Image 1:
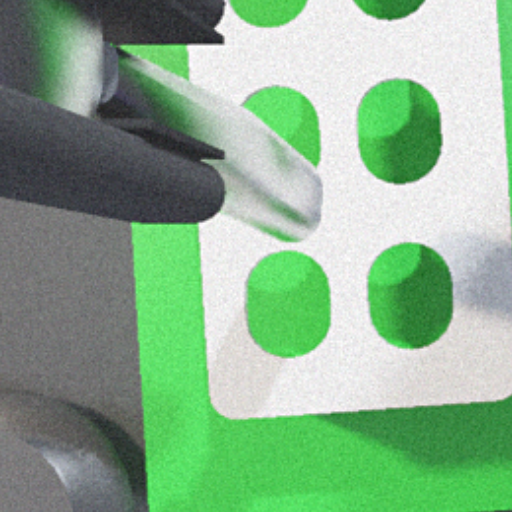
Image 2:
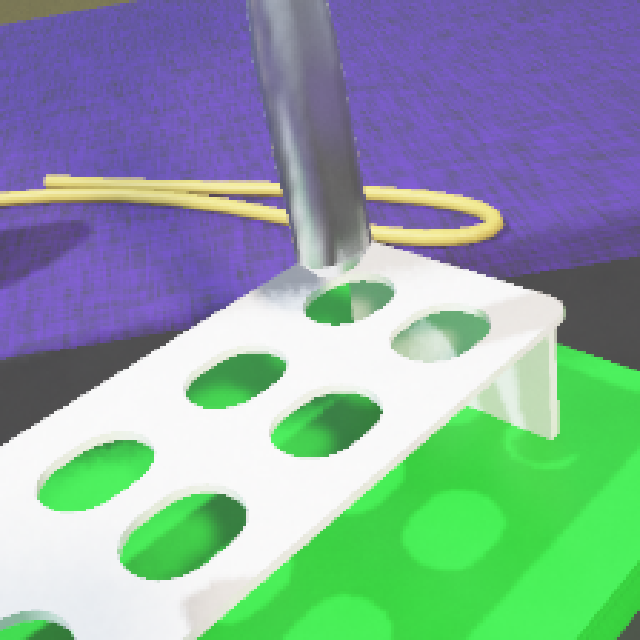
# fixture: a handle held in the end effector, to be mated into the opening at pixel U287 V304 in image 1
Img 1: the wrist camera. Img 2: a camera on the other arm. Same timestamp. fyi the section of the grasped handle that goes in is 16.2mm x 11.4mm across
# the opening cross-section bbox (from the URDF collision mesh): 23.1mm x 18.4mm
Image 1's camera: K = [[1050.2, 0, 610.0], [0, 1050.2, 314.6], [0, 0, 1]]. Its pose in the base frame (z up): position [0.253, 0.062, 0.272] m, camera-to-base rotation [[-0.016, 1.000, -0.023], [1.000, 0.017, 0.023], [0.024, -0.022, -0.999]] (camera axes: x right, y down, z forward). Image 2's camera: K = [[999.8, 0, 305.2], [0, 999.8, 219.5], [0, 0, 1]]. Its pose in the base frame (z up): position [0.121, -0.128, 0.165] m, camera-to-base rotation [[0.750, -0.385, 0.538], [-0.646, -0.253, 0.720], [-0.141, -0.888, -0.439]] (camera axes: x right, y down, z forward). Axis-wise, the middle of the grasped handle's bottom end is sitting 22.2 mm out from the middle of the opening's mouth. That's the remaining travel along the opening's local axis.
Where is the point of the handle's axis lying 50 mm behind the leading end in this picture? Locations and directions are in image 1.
[212, 149]
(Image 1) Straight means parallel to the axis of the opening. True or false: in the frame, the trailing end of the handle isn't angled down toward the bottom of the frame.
True
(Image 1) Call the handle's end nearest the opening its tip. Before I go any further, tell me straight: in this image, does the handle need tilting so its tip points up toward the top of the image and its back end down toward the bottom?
Yes
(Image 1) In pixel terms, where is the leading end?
[296, 204]
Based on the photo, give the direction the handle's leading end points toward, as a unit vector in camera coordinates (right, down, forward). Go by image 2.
[0.18, 0.88, 0.43]
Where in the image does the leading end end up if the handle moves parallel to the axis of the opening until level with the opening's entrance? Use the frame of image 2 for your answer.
[351, 359]
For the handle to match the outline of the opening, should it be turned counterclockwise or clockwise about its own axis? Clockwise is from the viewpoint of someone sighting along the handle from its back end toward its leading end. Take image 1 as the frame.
Counterclockwise
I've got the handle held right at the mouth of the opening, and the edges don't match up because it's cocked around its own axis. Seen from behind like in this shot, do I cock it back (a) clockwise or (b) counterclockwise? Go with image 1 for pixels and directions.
b
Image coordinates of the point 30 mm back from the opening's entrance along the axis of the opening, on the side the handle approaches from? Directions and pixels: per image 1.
[241, 298]
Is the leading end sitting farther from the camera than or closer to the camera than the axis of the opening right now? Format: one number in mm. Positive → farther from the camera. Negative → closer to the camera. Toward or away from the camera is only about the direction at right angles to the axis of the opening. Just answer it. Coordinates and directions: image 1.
-2.6
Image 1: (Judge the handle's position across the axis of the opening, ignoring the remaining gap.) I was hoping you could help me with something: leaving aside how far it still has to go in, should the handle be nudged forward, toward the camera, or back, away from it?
back
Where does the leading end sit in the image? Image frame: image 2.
[338, 265]
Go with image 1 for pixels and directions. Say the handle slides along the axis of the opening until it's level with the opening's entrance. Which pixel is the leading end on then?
[325, 217]
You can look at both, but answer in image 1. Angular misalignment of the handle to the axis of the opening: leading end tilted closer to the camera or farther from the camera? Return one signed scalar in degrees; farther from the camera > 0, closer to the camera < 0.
+1
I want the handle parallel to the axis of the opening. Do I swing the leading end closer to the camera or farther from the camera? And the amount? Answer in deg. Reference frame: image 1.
Closer, 1 degree
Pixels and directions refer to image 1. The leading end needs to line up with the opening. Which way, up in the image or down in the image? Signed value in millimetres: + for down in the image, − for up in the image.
+19.9
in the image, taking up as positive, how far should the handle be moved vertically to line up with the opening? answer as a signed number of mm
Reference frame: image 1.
-19.9 mm
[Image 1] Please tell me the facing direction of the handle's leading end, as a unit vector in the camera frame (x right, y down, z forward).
[-0.06, 0.05, 1.00]
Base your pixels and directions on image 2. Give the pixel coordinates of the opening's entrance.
[440, 331]
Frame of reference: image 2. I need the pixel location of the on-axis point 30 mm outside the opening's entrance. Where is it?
[427, 203]
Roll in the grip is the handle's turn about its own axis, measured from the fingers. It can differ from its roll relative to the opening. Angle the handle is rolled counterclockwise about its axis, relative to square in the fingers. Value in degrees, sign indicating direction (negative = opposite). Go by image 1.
-2
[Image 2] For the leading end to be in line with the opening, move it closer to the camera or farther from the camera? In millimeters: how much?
Farther, 6.7 mm
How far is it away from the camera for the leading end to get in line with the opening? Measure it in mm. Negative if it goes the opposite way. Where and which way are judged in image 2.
+6.7
